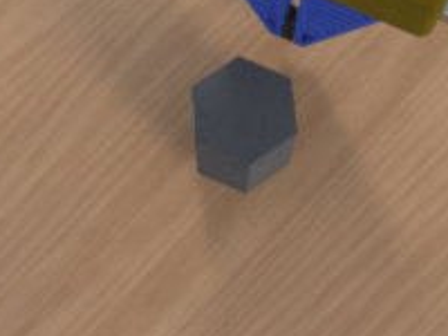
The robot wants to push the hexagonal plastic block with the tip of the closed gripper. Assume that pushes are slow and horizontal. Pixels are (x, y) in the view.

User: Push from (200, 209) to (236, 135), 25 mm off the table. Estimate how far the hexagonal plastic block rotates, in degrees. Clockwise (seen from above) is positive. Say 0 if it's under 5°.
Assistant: 0
